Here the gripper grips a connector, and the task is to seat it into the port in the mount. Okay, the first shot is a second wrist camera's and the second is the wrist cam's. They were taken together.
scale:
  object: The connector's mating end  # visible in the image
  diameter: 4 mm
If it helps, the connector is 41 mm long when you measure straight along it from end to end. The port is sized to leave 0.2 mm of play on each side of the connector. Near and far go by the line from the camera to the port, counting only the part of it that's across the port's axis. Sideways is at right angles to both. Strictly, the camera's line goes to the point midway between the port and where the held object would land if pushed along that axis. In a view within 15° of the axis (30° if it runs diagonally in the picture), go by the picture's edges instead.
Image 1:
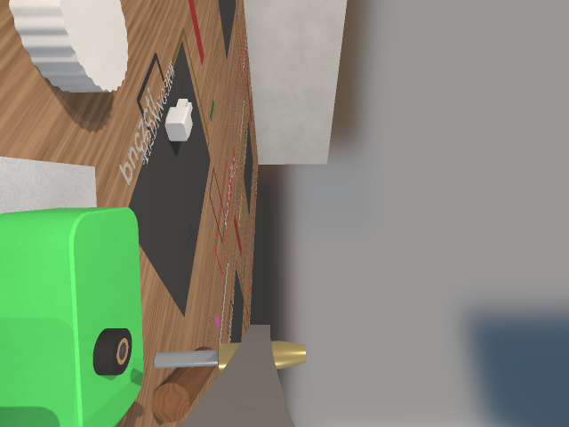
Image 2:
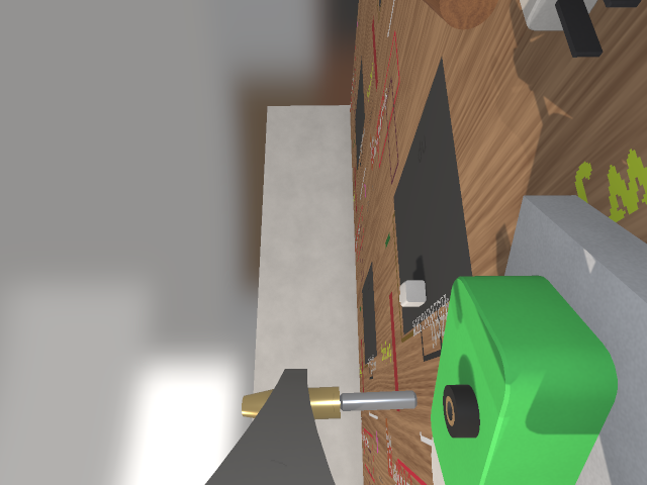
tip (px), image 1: (154, 360)
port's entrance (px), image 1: (122, 351)
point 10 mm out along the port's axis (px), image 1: (160, 350)
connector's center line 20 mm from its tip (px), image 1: (228, 357)
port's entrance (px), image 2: (449, 410)
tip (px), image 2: (415, 399)
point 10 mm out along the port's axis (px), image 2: (407, 411)
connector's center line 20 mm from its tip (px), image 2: (331, 402)
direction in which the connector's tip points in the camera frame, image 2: [1.00, -0.05, -0.02]
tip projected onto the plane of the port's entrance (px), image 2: (450, 399)
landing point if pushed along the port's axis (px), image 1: (124, 360)

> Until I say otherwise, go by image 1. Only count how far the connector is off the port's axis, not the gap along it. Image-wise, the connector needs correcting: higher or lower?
Higher

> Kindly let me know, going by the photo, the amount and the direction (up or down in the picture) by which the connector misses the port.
Down, 2.4 mm

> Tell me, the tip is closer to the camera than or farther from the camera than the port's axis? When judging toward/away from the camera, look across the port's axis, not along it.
farther

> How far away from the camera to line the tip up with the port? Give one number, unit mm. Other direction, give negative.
-2.1

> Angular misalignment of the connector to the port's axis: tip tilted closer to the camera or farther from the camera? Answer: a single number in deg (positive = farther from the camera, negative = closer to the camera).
1.2

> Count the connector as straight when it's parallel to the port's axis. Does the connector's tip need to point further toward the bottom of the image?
No

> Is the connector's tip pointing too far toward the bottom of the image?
Yes

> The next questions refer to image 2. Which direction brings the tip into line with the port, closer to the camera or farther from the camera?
farther

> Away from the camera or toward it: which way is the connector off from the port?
toward
